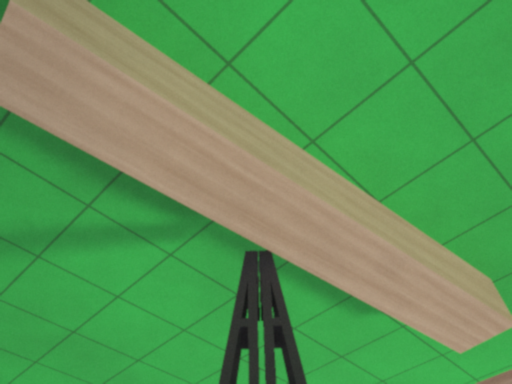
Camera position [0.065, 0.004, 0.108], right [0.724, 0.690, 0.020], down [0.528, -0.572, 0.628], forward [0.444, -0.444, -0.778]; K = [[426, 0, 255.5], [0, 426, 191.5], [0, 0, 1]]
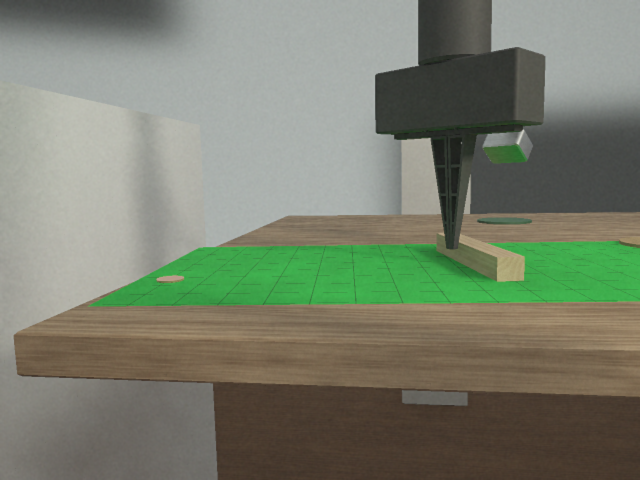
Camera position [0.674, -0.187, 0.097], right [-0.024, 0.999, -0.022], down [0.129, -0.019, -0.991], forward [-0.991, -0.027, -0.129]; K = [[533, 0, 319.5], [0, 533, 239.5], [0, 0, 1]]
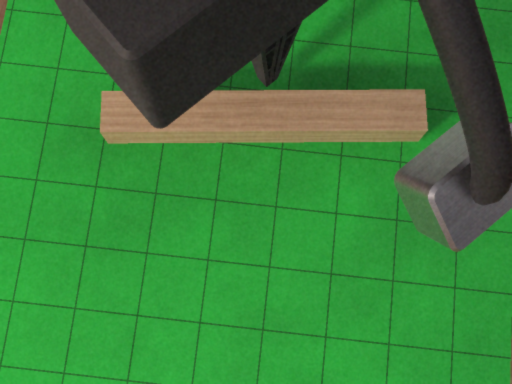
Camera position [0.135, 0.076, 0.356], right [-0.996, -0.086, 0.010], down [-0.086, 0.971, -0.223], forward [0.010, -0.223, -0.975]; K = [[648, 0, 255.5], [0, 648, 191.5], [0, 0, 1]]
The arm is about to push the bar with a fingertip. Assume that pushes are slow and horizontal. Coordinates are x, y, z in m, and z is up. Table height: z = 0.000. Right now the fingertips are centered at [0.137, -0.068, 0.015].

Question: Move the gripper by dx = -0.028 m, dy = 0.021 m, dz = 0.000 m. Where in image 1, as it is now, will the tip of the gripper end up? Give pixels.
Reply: [235, 171]

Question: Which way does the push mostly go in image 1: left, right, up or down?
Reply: up

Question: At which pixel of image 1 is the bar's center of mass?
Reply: [307, 212]

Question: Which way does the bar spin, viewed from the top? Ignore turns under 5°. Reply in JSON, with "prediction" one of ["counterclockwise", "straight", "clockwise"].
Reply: {"prediction": "clockwise"}
